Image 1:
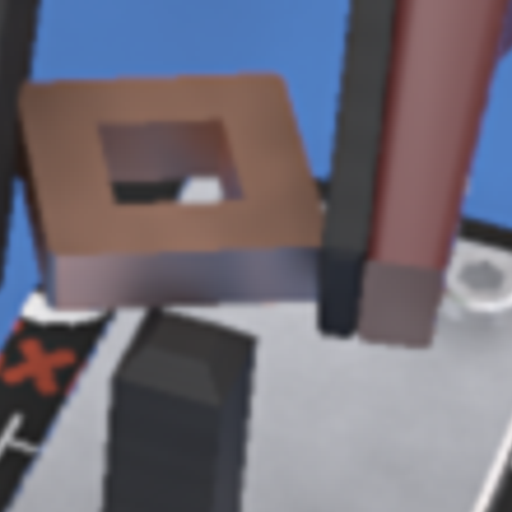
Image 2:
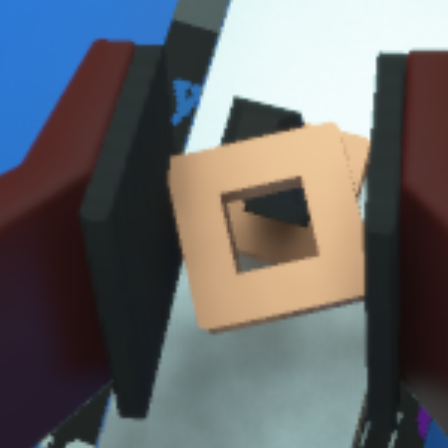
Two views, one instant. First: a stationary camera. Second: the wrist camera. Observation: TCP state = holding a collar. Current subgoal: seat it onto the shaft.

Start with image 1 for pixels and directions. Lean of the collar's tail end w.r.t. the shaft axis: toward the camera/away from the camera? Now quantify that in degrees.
0°
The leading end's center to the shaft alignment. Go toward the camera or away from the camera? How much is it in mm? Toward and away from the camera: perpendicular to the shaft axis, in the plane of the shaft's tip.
Toward, 9.2 mm
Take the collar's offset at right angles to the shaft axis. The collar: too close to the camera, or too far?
Too far
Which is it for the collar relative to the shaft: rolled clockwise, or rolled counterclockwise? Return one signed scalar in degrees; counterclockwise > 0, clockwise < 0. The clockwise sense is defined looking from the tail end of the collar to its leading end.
28
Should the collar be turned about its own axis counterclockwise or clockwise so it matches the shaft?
Clockwise
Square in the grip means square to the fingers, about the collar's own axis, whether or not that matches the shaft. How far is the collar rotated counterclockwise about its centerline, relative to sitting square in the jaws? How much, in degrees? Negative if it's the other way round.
15
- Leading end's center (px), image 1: (164, 220)
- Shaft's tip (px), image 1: (186, 335)
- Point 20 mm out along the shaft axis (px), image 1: (210, 40)
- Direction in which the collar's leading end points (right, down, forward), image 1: [0.01, 0.81, 0.59]
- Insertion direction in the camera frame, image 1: [0.02, 0.81, 0.59]
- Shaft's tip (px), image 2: (256, 132)
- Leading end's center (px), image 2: (274, 233)
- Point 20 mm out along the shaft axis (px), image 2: (224, 67)
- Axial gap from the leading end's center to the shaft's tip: 0.2 mm
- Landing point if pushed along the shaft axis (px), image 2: (275, 233)
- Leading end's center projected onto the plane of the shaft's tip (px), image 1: (164, 223)
